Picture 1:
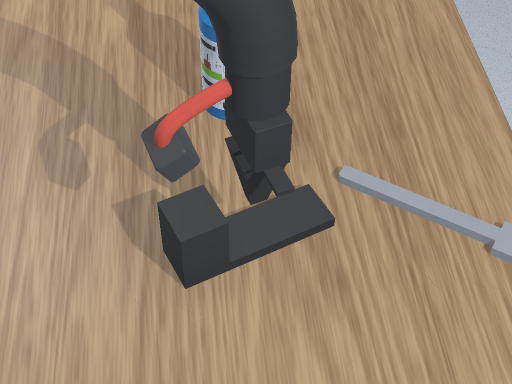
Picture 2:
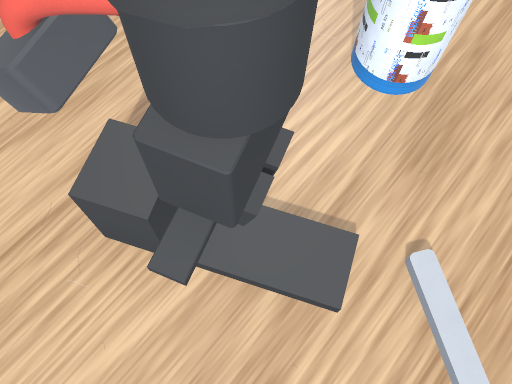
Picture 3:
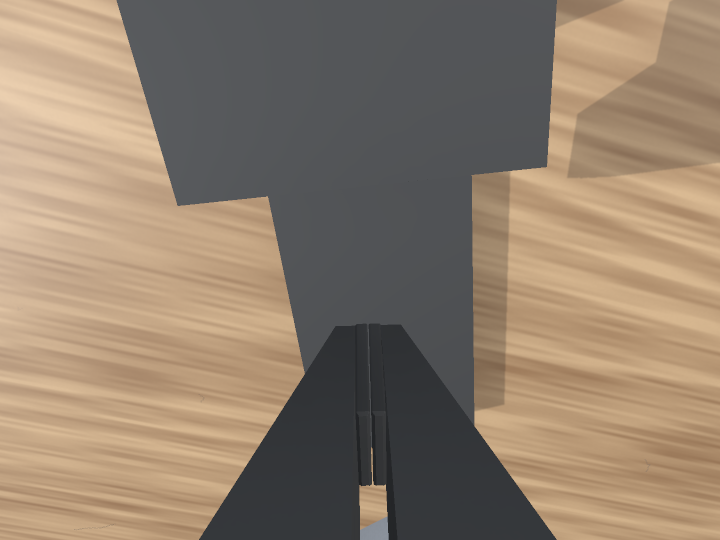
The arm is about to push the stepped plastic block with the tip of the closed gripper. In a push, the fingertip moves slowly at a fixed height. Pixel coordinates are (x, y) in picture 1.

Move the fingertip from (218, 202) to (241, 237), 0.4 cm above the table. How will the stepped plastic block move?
It slides, and turns clockwise by about 25° (seen from above).
